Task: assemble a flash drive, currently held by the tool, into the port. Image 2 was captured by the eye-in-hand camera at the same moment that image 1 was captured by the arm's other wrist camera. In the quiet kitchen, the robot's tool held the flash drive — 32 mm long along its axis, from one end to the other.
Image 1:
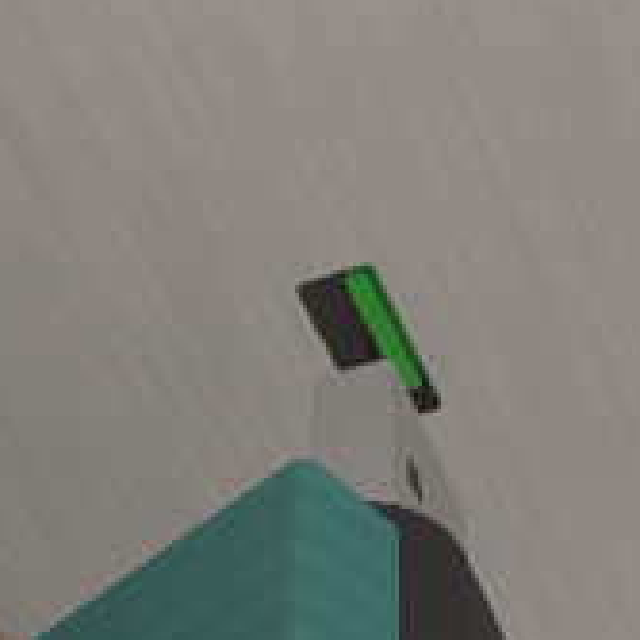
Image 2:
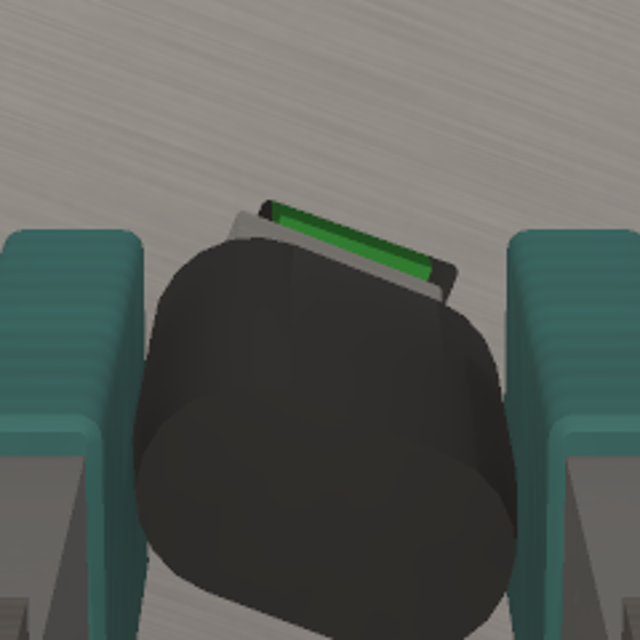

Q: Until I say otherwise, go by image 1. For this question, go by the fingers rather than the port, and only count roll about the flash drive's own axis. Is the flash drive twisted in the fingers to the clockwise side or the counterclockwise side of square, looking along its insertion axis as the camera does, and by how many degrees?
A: the clockwise side, 22 degrees
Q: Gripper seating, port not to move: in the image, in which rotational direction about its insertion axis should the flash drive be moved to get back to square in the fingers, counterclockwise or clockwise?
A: Counterclockwise
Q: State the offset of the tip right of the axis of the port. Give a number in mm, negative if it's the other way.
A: 1.0
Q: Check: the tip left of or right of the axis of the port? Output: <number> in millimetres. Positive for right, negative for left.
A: 1.0
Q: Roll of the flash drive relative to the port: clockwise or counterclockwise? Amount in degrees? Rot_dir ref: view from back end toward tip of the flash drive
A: Clockwise, 1°
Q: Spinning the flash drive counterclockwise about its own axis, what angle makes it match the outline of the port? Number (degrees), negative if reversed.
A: 1
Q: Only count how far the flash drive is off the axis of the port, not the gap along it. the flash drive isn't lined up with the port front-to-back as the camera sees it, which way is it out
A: forward, toward the camera
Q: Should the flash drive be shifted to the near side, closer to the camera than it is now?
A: No
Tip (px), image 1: (390, 444)
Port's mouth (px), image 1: (370, 348)
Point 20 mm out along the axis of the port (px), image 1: (378, 625)
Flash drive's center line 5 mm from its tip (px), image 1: (390, 515)
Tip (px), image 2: (325, 283)
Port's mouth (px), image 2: (348, 269)
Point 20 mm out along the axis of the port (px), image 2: (365, 390)
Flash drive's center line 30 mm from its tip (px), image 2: (325, 503)
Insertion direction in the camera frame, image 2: [-0.04, -0.22, 0.98]
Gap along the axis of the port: 10.8 mm
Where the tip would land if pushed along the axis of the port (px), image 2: (318, 225)
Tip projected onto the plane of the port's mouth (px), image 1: (385, 307)
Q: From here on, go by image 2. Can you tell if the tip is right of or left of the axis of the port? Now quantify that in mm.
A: Left, 1.4 mm
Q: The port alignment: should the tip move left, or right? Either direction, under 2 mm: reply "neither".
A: neither
